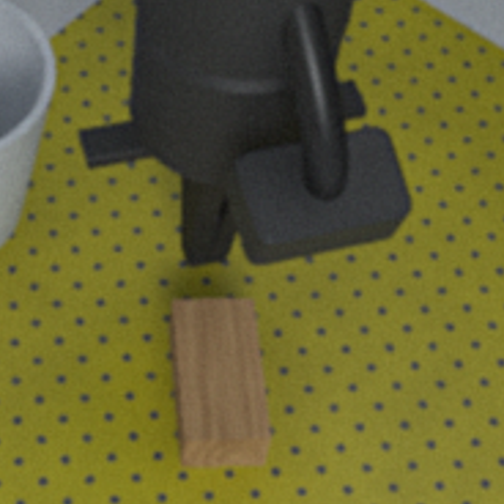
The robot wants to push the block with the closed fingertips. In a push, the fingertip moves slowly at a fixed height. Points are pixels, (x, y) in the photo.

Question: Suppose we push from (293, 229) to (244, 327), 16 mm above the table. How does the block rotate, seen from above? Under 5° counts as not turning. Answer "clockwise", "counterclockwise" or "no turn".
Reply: no turn
